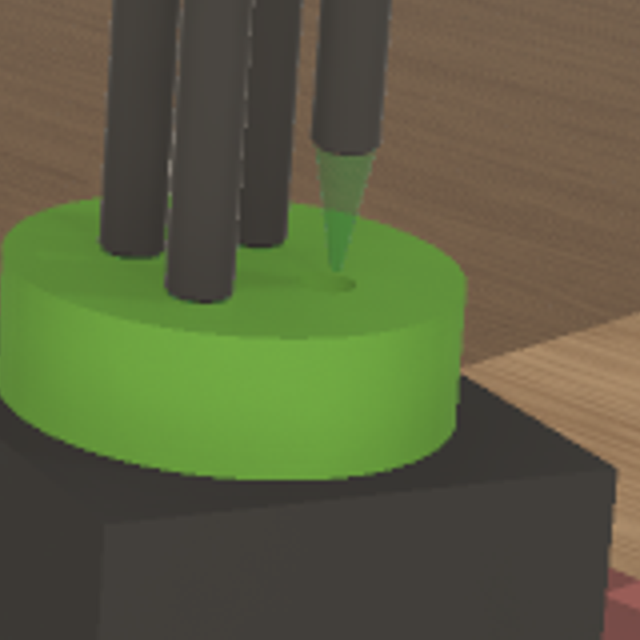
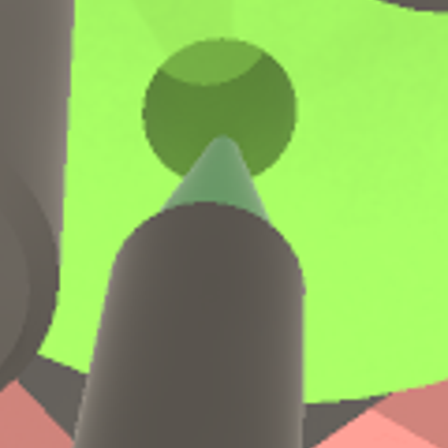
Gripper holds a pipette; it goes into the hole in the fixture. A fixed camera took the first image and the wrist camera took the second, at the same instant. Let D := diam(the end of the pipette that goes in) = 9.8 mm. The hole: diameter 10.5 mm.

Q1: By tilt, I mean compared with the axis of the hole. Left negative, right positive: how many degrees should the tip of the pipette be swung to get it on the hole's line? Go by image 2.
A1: -5°

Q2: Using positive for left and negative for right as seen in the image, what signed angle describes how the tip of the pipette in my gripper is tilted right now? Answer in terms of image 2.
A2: -5°

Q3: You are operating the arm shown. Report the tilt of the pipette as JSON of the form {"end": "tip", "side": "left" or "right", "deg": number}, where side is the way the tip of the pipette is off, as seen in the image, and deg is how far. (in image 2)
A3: {"end": "tip", "side": "right", "deg": 5}

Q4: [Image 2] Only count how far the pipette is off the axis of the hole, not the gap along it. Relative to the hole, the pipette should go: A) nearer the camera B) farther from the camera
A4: A

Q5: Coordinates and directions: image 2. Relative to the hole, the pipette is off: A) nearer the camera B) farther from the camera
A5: B
